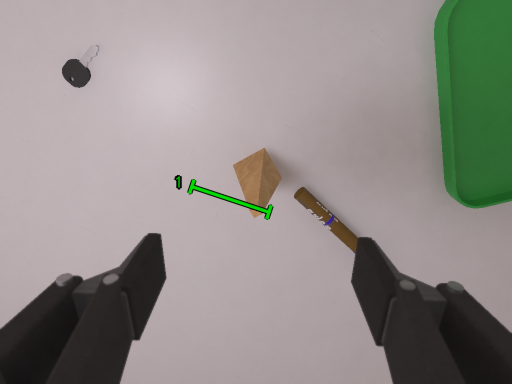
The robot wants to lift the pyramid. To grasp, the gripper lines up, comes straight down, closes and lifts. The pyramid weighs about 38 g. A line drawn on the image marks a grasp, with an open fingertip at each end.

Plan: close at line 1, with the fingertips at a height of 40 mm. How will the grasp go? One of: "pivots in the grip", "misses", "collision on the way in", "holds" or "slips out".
slips out

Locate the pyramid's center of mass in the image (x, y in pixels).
(257, 181)
